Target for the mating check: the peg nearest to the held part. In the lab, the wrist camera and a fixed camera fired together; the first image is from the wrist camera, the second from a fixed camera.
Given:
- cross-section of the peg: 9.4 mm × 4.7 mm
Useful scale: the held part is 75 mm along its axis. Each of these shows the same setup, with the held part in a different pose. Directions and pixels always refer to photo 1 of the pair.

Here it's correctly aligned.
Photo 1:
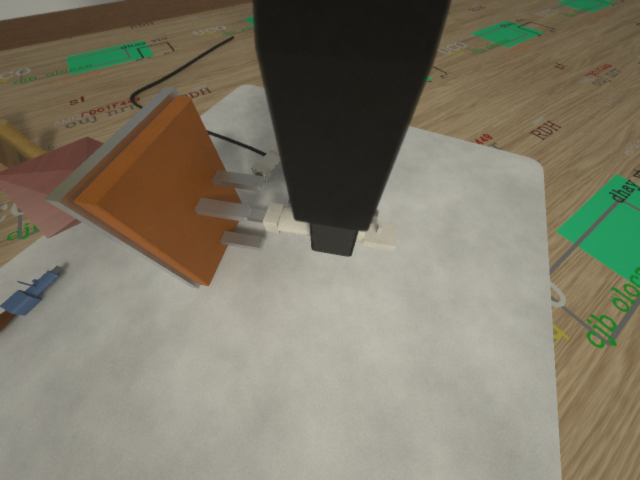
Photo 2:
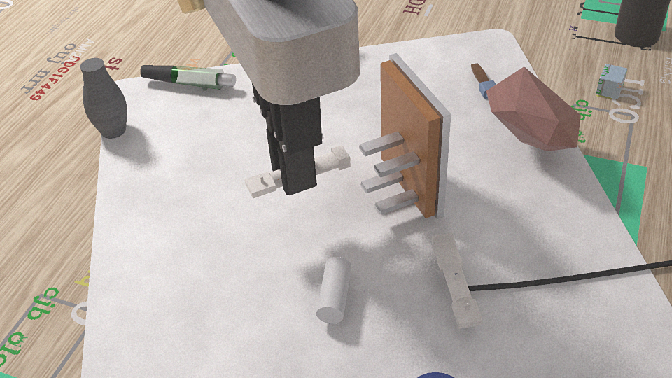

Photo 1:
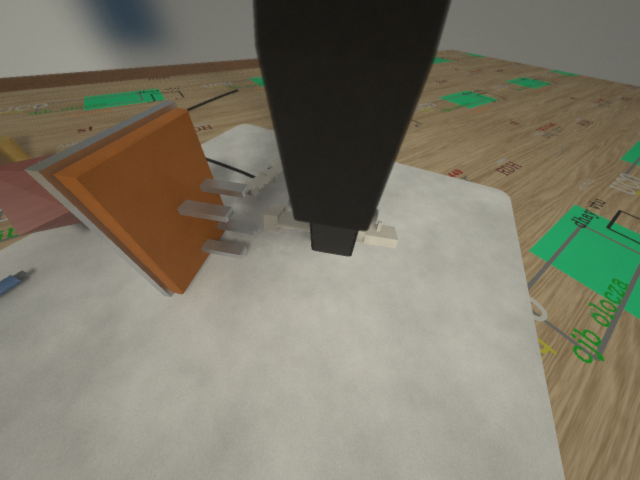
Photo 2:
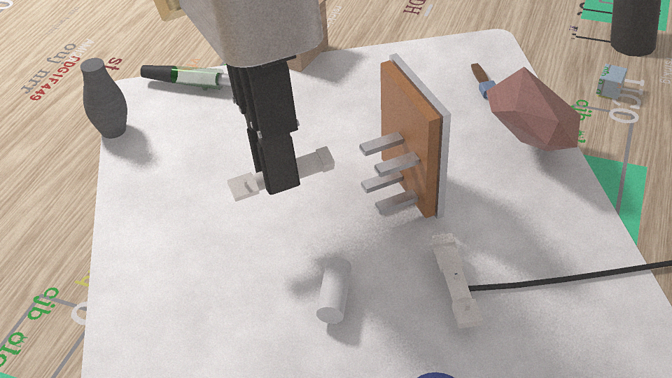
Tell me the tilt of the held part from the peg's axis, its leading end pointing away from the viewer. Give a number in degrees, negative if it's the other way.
0

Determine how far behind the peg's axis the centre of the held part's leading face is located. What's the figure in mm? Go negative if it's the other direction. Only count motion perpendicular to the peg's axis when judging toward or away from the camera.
-2.5

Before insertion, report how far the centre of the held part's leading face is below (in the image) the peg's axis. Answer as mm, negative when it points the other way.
-2.6

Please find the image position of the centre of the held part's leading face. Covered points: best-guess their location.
x=267, y=216

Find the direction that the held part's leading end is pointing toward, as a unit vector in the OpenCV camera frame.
[-0.98, -0.17, 0.09]
